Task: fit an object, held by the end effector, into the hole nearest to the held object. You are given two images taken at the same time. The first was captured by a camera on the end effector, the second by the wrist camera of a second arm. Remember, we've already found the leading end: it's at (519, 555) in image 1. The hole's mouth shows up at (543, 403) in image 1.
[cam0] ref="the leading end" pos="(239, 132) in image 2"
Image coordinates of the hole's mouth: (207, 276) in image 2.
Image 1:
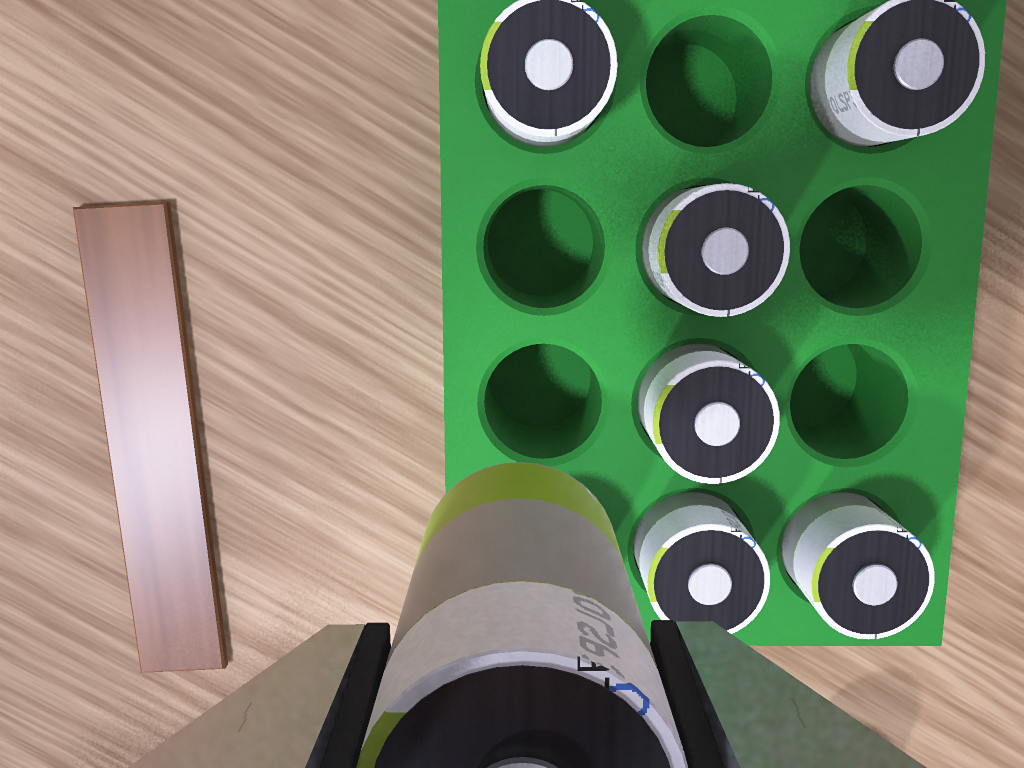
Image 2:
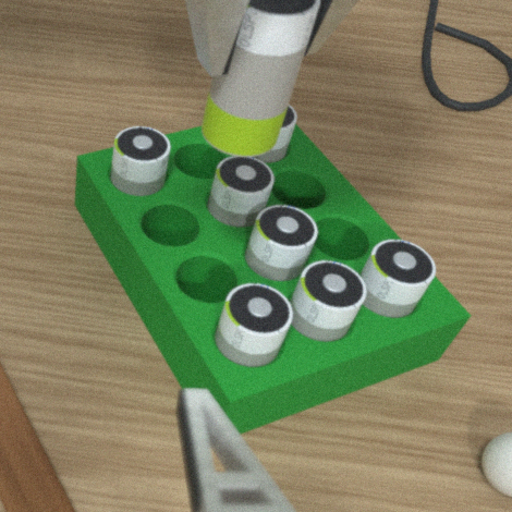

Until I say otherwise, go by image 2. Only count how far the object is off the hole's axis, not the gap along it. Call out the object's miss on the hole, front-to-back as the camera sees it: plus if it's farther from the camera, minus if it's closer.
-6 mm

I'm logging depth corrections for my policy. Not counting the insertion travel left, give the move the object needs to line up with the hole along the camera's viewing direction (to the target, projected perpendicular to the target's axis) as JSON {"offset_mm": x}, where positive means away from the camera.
{"offset_mm": 6}

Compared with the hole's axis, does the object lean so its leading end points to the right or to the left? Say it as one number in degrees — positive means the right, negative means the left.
0

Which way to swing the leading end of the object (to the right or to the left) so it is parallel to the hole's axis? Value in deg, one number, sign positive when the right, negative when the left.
0

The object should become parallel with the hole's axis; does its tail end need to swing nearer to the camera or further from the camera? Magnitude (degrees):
0°
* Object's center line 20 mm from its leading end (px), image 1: (520, 624)
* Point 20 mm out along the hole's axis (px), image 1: (546, 424)
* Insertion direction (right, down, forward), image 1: [0.00, -0.19, 0.98]
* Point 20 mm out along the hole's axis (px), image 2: (216, 244)
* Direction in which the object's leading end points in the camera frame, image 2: [-0.05, 0.61, 0.79]
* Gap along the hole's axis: 80 mm
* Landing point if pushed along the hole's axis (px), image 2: (199, 285)
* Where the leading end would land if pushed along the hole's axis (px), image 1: (517, 416)
